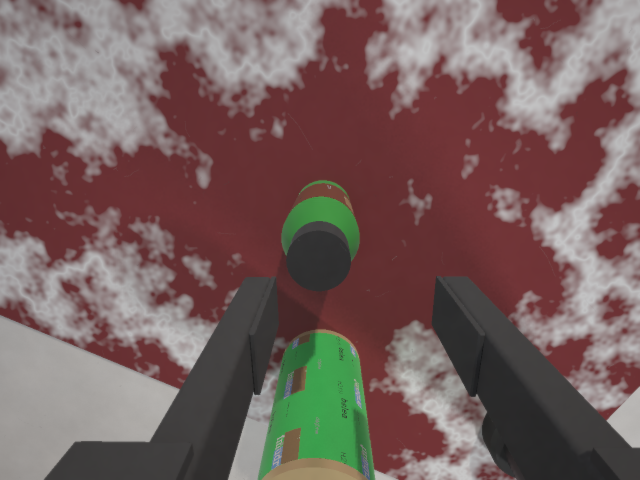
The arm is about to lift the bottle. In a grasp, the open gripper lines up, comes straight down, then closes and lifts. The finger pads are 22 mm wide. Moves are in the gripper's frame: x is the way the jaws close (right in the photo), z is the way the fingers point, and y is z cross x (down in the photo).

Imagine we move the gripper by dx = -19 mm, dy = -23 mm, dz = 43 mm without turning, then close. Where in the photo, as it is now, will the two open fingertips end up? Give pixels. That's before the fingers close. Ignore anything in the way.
(251, 220) and (375, 219)

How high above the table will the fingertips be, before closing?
79 mm

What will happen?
It's held firmly, and lifts cleanly.

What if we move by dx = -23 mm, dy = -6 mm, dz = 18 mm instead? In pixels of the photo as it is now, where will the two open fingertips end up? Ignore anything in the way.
(231, 269) and (371, 269)

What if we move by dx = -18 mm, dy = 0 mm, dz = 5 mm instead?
(237, 295) and (387, 294)
